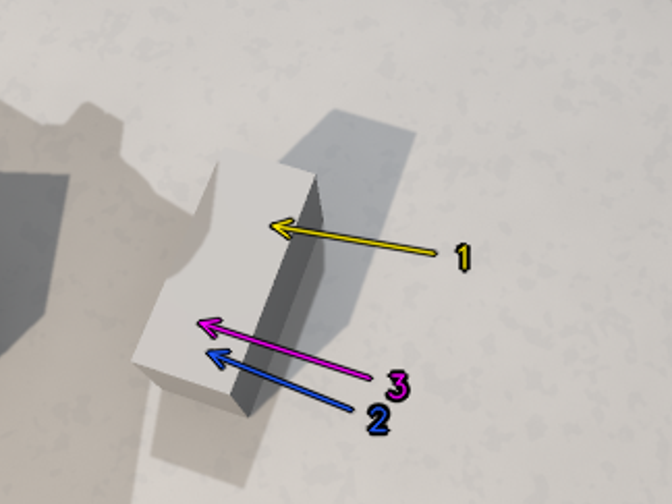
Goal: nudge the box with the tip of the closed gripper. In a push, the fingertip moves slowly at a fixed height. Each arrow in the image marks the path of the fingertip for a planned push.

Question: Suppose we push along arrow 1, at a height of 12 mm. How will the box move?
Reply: It slides, and turns counterclockwise by about 35° (seen from above).
